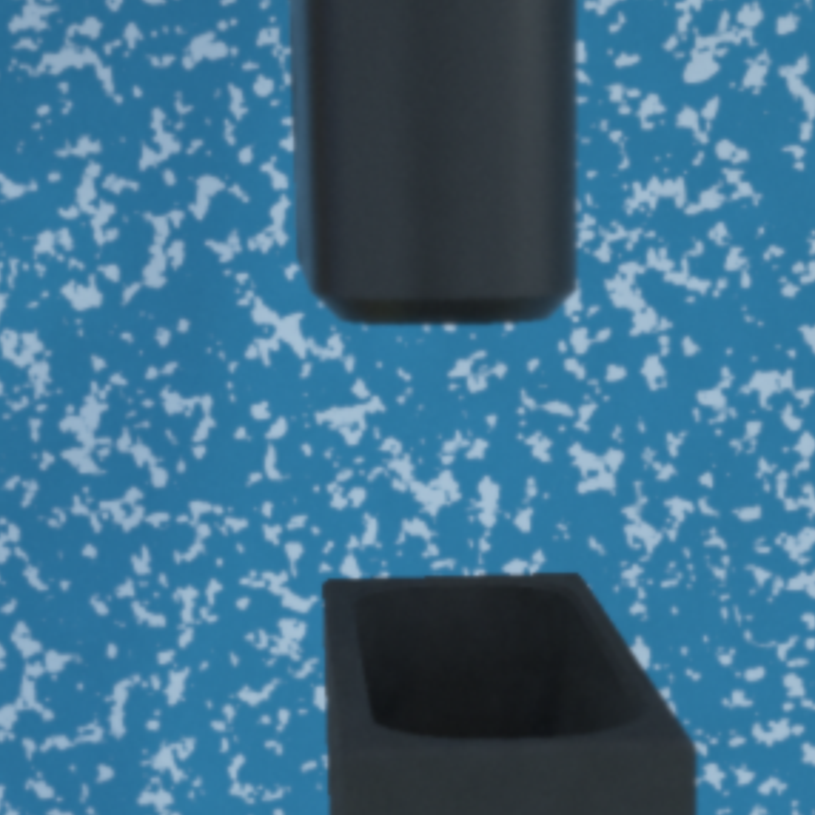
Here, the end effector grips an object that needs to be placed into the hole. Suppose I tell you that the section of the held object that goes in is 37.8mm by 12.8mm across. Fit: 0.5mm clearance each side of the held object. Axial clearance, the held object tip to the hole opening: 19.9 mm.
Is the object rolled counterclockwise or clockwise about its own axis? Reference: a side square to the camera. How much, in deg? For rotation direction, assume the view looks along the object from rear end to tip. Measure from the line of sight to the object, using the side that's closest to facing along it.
4° counterclockwise
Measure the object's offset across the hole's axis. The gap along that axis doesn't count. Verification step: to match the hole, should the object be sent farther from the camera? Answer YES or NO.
YES
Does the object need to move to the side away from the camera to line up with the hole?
Yes
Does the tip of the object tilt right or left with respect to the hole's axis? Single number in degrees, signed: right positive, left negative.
0
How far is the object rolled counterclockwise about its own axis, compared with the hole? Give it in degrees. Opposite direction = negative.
1
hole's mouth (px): [481, 646]
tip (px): [422, 295]
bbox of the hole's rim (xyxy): [352, 579, 635, 737]
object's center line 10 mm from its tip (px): [419, 102]
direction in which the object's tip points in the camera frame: [0.01, 0.96, 0.28]
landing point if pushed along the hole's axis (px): [428, 654]
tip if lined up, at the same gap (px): [478, 292]
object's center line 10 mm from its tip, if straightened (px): [419, 102]
